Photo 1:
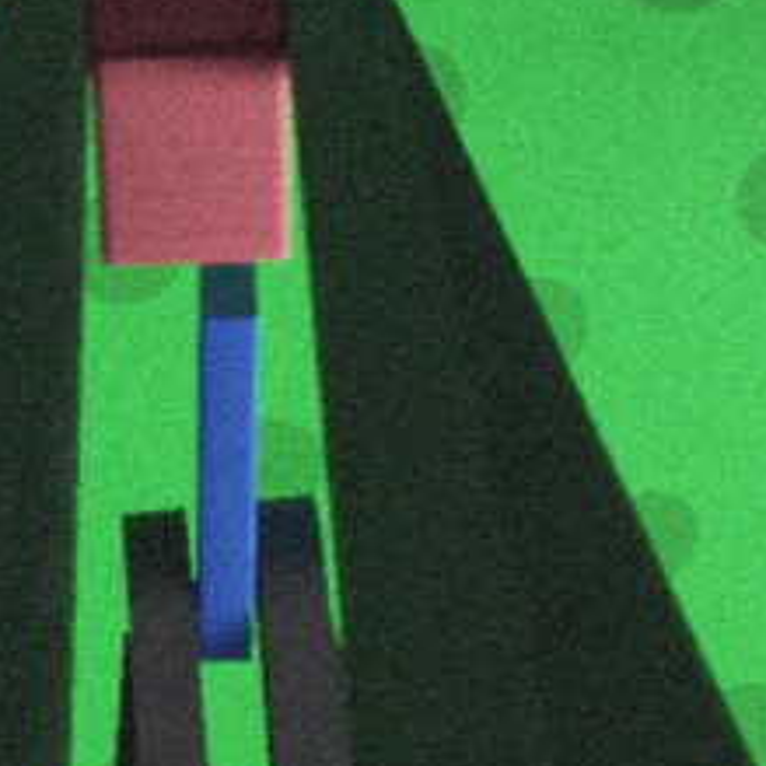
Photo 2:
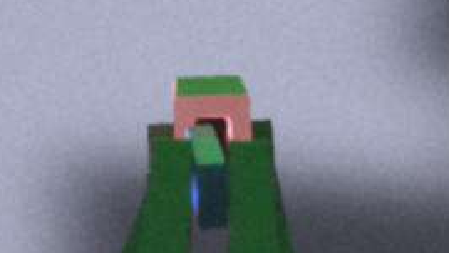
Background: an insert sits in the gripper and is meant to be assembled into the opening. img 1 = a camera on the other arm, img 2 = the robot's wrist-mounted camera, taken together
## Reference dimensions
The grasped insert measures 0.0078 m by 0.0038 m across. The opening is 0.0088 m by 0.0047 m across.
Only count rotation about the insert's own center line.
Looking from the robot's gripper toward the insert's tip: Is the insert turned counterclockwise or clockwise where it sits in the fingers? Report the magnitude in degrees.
4 degrees counterclockwise

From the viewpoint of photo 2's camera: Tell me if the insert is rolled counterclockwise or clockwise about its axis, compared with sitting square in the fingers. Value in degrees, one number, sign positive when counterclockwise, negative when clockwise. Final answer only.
+4

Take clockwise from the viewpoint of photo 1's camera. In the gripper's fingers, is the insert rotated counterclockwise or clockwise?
Clockwise

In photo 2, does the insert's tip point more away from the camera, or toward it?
Away

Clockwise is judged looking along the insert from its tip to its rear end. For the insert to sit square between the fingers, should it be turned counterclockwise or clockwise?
Counterclockwise
